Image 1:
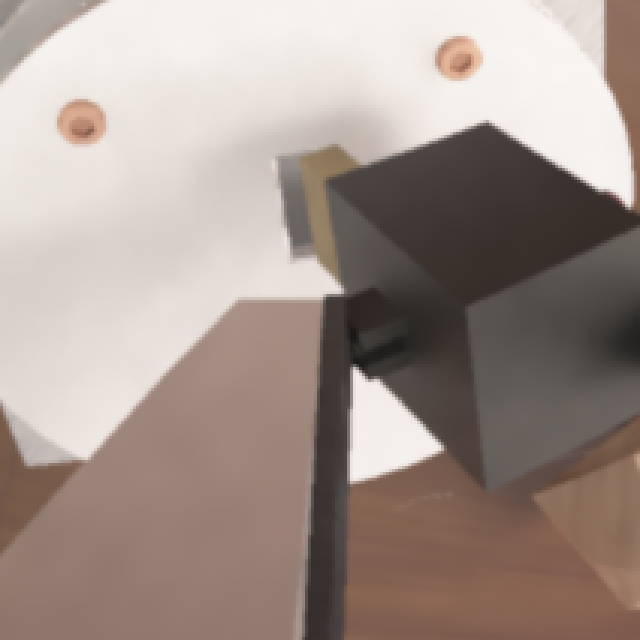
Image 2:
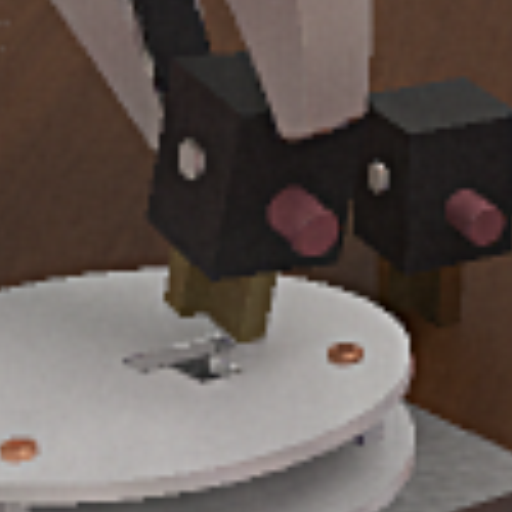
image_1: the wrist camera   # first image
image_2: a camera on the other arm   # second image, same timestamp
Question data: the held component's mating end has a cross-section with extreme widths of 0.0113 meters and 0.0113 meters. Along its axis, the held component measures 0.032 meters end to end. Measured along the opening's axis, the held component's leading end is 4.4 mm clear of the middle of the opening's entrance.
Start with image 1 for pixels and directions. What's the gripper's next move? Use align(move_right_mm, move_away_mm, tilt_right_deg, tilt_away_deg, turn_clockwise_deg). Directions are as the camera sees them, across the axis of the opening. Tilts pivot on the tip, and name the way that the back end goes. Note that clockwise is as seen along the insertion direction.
align(-1.4, 4.3, -17, 4, 0)
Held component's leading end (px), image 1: (361, 188)
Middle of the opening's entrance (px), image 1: (349, 200)
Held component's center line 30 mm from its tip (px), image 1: (554, 350)
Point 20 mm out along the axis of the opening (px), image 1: (400, 337)
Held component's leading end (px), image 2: (226, 319)
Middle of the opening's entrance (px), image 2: (194, 361)
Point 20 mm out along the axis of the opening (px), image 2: (180, 202)
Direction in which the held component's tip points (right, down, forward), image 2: [-0.13, 0.81, 0.57]
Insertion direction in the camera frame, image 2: [0.10, 0.90, 0.42]
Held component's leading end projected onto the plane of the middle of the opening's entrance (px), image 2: (229, 354)
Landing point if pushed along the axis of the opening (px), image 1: (351, 162)
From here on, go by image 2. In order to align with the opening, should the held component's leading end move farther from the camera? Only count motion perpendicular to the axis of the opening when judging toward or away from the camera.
No
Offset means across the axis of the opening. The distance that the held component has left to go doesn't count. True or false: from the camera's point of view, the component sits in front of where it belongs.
False
